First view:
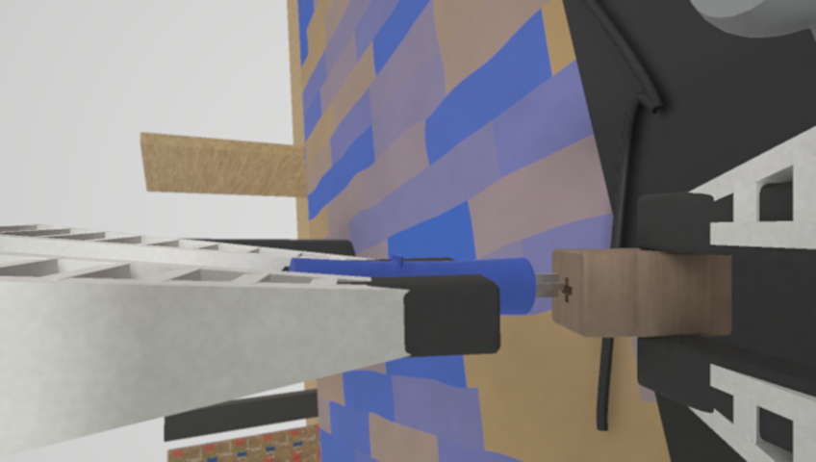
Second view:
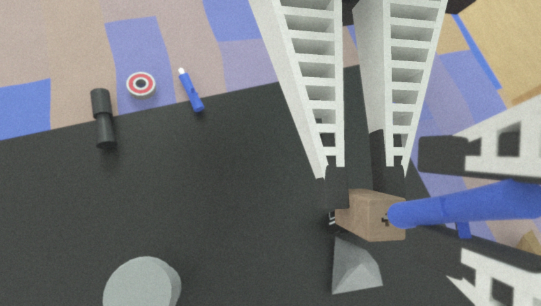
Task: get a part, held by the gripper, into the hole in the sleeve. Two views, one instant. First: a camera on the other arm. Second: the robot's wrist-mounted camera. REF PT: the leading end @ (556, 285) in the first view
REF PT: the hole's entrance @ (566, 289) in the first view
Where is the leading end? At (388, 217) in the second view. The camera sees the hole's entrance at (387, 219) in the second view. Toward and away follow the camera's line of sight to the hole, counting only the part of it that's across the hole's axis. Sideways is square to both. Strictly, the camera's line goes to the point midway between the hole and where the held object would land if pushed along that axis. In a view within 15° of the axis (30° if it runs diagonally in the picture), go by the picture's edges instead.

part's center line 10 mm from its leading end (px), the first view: (504, 286)
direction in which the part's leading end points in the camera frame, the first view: [0.94, 0.02, 0.35]
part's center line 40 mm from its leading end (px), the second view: (511, 199)
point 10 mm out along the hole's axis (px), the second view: (408, 227)
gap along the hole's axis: 2 mm
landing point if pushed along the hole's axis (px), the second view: (384, 215)
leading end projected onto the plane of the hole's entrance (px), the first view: (569, 285)

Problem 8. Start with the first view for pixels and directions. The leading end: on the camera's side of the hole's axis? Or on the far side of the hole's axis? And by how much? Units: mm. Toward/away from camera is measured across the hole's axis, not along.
camera's side, 1 mm

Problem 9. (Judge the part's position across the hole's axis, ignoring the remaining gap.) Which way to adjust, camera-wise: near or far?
Far.

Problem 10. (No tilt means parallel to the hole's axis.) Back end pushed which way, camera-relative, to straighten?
Away from the camera.

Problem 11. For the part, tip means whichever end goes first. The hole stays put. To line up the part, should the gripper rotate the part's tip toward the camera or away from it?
Rotate the tip 17° toward the camera.

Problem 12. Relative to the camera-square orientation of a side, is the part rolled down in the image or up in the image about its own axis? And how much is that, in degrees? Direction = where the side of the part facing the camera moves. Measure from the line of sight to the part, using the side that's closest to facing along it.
down, 9°

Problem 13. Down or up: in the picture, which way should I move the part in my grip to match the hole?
down

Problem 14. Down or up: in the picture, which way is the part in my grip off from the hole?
up

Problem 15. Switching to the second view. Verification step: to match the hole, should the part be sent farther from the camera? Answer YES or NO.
YES
